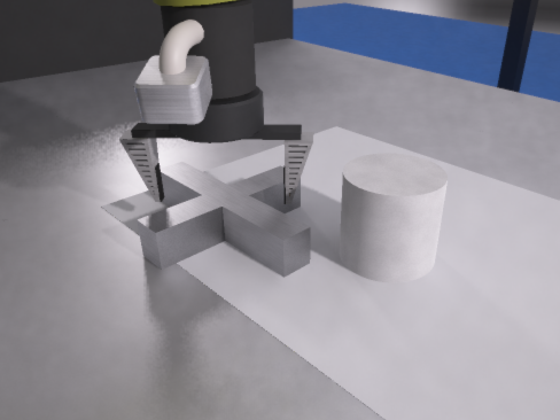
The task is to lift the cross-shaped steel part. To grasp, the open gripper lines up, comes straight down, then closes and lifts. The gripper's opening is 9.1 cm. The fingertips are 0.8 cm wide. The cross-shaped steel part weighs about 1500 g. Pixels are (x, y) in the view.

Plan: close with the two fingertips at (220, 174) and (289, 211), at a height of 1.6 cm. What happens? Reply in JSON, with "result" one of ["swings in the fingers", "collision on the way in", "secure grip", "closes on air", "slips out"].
{"result": "swings in the fingers"}
